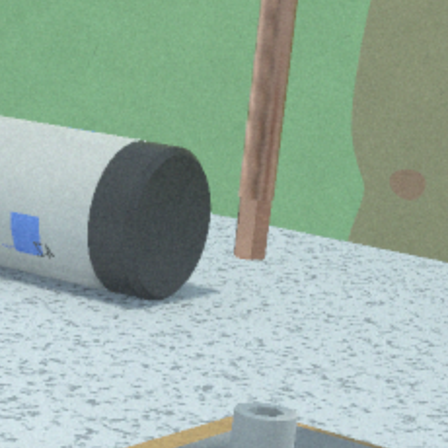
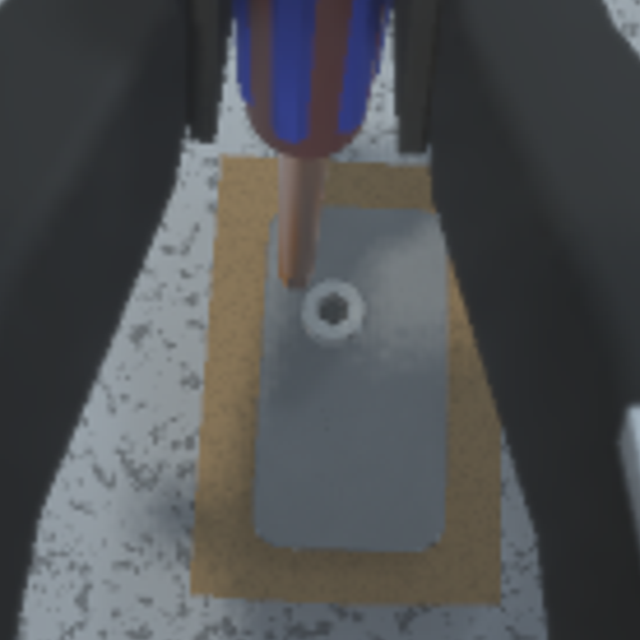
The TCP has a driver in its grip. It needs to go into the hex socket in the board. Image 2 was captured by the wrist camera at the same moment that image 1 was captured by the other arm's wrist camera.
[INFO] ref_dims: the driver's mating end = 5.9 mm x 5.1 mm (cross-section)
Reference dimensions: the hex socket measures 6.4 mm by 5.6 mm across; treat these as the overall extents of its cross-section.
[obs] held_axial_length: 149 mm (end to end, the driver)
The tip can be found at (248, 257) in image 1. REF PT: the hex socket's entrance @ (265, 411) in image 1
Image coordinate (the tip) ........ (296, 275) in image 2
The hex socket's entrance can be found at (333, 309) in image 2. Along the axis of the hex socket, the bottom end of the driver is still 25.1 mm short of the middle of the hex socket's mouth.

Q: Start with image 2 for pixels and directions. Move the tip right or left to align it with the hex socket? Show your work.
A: Tip at (296, 275), hex socket at (333, 309)
Gap along the axis ≈ 25.1 mm
Pushed straight in, it lands at (294, 307)
Its miss has a component of 39.6 px left
Scale that way ≈ 5.65 px/mm
Offset = 39.6 / 5.65 = 7.0 mm
So: right
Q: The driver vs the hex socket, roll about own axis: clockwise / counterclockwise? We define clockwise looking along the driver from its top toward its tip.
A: clockwise
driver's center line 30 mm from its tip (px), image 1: (270, 72)
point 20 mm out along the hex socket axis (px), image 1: (280, 295)
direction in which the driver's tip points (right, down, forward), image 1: [-0.09, 0.94, 0.32]
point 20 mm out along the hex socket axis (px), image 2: (338, 284)
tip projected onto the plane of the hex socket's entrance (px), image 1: (232, 401)
